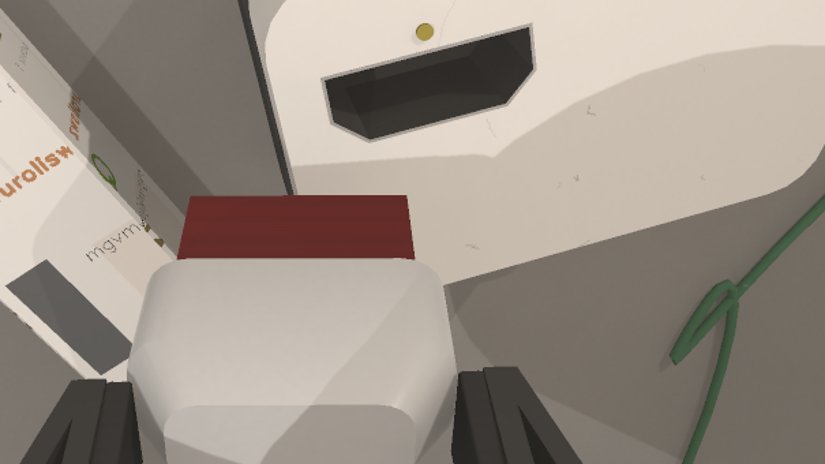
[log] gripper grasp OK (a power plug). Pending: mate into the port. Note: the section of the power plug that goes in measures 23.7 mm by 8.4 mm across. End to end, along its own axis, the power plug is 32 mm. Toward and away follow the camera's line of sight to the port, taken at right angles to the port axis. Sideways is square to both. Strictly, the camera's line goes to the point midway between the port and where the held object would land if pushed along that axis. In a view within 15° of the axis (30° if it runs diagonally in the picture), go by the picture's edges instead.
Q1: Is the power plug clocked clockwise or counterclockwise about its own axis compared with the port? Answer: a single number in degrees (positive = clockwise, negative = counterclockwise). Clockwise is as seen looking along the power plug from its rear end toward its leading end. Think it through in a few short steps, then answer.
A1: Across its leading end, its midline runs from (193, 225) to (405, 225)
Matched to the port, that would run from (196, 241) to (404, 209)
So it's rolled about 11° clockwise
Final answer: 11
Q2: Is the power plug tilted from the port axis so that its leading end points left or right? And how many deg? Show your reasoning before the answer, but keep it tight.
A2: Leading end at (299, 225)
30 mm back along its center line: (290, 430)
If it were straight, that would be at (357, 419)
The difference has a component of 64.6 px left
At about 11.69 px/mm, that's 64.6 / 11.69 = 5.5 mm
Its rear end leans asin(5.5 / 30) = 11° that way, so its leading end points right
Final answer: 11 degrees right
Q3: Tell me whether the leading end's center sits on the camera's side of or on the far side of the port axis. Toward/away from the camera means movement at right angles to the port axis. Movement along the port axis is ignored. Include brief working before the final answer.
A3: Leading end at (299, 225), port at (433, 88)
Gap along the axis ≈ 8.2 mm
Pushed straight in, it lands at (287, 187)
Its miss has a component of 29.5 px away from the camera
Scale that way ≈ 7.24 px/mm
Offset = 29.5 / 7.24 = 4.1 mm
Final answer: Far side
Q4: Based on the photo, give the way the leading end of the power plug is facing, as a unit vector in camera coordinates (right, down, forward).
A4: [0.00, -0.48, 0.88]
